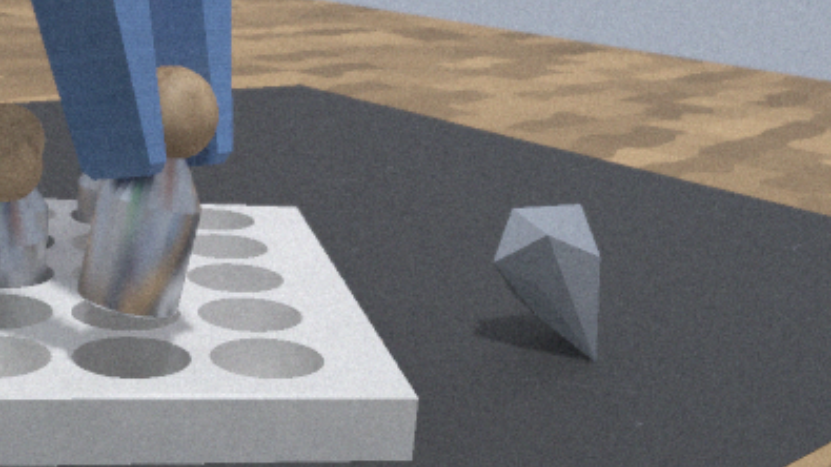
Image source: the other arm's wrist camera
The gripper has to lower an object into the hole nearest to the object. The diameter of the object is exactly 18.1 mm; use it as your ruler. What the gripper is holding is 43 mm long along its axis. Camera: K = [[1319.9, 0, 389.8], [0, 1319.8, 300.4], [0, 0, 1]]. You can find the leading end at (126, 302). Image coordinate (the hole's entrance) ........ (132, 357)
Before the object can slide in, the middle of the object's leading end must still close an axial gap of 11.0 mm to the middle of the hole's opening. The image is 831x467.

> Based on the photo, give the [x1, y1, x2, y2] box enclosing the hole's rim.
[72, 336, 191, 378]

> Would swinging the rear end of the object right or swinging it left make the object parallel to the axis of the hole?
left

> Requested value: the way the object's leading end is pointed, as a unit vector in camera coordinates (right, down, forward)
[-0.27, 0.94, 0.22]

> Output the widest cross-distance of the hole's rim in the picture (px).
119 px

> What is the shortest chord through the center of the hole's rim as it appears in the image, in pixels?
42 px

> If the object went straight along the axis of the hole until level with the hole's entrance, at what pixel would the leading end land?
(124, 359)

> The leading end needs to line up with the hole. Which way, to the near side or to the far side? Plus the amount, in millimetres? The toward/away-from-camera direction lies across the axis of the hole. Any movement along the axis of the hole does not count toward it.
far side, 1.6 mm

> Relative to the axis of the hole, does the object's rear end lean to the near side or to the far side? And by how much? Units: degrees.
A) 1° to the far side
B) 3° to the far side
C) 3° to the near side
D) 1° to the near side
B

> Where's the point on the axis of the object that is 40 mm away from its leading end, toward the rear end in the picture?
(178, 83)

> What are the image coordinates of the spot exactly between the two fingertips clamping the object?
(160, 171)
